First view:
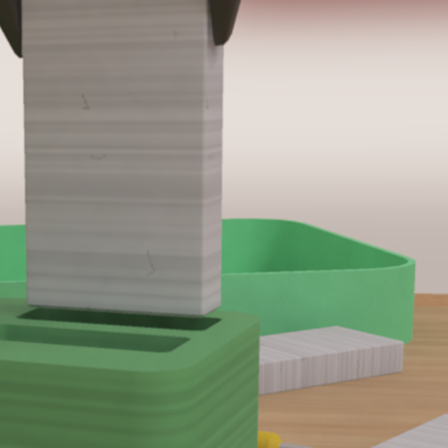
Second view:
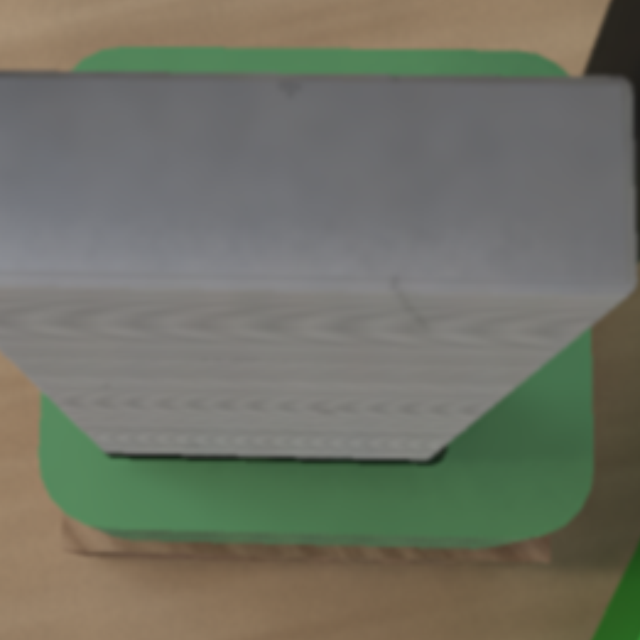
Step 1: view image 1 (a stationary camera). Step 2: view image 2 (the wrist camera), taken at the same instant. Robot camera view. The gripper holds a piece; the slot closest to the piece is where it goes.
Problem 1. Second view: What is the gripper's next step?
It's lined up and straight, so guide it straight in.
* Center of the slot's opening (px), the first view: [117, 318]
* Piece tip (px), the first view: [122, 308]
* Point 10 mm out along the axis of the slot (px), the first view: [117, 261]
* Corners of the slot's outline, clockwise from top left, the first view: [11, 318], [41, 306], [224, 318], [203, 331]
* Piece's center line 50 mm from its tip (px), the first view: [121, 11]
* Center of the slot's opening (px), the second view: [273, 399]
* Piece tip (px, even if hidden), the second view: [266, 404]
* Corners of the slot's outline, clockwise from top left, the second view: [103, 334], [447, 340], [447, 465], [98, 458]
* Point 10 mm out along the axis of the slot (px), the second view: [274, 384]
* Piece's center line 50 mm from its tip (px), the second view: [271, 300]
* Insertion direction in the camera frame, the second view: [0.04, 0.17, 0.98]
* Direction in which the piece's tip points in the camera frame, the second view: [0.03, 0.17, 0.98]
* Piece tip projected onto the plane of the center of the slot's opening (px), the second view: [266, 406]
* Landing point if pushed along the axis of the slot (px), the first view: [122, 317]
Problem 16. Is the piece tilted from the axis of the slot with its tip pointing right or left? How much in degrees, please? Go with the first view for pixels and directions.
0 degrees
